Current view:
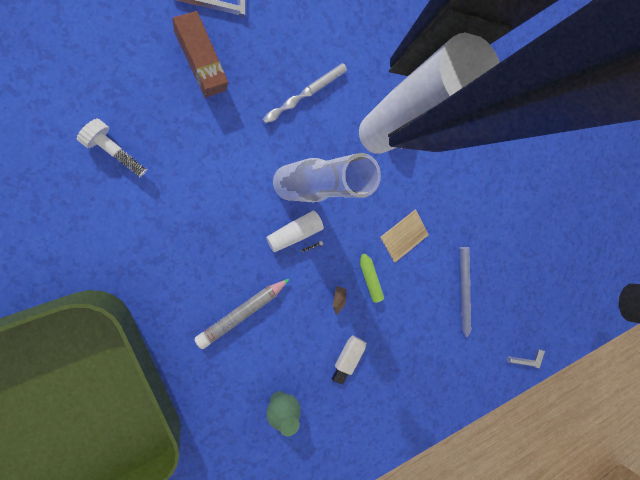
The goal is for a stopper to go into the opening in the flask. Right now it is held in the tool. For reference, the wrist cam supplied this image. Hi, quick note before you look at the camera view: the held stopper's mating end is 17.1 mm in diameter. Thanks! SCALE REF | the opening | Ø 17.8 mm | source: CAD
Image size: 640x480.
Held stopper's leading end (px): (376, 134)
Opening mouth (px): (361, 175)
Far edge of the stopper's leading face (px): (393, 131)
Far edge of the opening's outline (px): (377, 172)
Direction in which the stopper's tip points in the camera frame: [-0.32, 0.01, 0.95]
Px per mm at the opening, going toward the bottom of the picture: 2.1
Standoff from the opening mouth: 37 mm
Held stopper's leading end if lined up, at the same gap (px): (408, 170)

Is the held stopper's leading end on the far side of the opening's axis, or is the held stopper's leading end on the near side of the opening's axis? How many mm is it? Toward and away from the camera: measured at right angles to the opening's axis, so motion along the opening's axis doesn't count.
Near side, 11 mm

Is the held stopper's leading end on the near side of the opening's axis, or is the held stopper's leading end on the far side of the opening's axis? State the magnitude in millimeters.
Near side, 11 mm

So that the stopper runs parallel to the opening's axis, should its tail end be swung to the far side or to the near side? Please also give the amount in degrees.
Far side, 0.5°

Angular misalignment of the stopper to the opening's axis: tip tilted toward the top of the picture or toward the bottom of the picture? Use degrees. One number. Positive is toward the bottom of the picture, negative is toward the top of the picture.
8.4

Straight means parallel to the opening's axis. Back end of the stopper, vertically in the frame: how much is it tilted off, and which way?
8.4°, up

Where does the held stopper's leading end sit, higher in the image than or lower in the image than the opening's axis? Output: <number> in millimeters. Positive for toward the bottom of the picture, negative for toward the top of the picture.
-15
